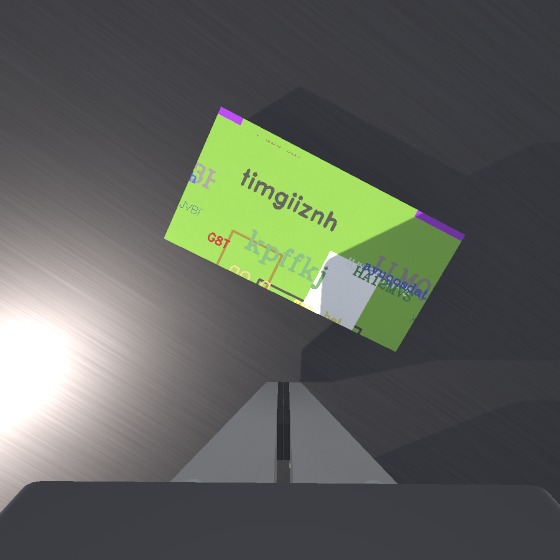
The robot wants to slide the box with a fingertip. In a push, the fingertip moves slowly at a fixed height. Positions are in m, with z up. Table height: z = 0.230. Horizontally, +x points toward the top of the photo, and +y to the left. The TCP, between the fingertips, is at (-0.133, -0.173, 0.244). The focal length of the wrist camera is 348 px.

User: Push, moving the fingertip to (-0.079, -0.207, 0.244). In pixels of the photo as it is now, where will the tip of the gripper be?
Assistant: (379, 260)

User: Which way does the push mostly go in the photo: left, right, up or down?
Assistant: up

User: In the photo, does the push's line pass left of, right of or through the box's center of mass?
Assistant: Right of it

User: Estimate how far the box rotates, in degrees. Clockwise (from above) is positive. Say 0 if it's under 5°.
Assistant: -36
